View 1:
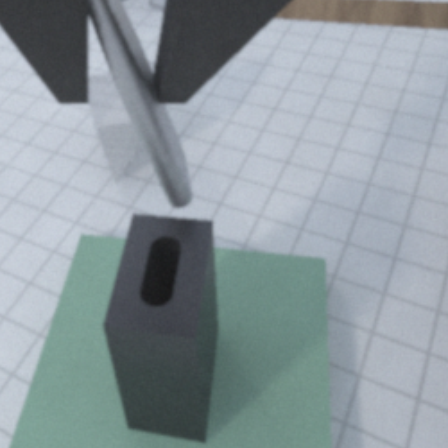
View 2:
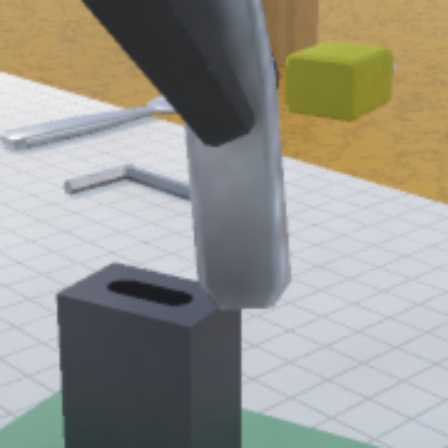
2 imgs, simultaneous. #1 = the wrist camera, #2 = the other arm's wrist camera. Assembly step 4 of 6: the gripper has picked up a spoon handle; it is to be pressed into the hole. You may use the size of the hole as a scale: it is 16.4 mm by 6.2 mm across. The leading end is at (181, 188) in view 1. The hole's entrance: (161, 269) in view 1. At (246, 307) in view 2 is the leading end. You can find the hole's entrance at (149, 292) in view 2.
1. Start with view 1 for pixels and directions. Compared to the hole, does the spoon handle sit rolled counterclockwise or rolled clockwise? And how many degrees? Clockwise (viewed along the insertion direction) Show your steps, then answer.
Across its leading end, its midline runs from (174, 190) to (188, 186)
Matched to the hole, that would run from (174, 188) to (188, 188)
So it's rolled about 15° counterclockwise
Answer: Counterclockwise, 15°

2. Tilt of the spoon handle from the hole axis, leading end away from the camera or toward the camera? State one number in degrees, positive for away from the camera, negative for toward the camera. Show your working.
If it were straight, the spoon handle would be seen about 45° from end-on
It's seen about 37° from end-on
Its upper end leans 45 - 37 = 8° toward the camera, so its leading end points away from the camera
Answer: 8

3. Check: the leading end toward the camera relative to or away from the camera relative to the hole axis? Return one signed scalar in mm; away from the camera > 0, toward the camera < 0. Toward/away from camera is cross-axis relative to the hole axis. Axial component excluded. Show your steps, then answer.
View 1: leading end at (181, 188), hole at (161, 269)
View 2: leading end at (246, 307), hole at (149, 292)
Let g be the gap along the axis, d the offset away from view 1's camera, and s the offset to the right in view 1
s ≈ 5.8 mm
In view 1 it looks 15.9 mm out along the axis: 0.61 g + 0.79 d - 0.03 s = 15.9
In view 2 it looks -2.9 mm out along the axis: 0.92 g - 0.14 d - 0.37 s = -2.9
Solving: g = 2.0 mm, d = 18.8 mm
Answer: 18.8

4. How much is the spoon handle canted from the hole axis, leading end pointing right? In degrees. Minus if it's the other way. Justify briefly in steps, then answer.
Leading end at (181, 188)
30 mm back along its center line: (140, 92)
If it were straight, that would be at (170, 71)
The difference has a component of 32.0 px left
At about 5.61 px/mm, that's 32.0 / 5.61 = 5.7 mm
Its upper end leans asin(5.7 / 30) = 11° that way, so its leading end points right
Answer: 11

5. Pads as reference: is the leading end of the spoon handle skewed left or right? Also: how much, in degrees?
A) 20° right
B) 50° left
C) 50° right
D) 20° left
A
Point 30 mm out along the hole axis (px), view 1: (145, 152)
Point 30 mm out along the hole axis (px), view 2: (145, 121)
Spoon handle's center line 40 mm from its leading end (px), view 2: (226, 56)
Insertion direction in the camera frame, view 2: [-0.01, 0.95, 0.32]
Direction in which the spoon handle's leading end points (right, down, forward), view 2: [0.08, 0.99, 0.10]
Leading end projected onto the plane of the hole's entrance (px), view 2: (246, 319)
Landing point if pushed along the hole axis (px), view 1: (182, 195)
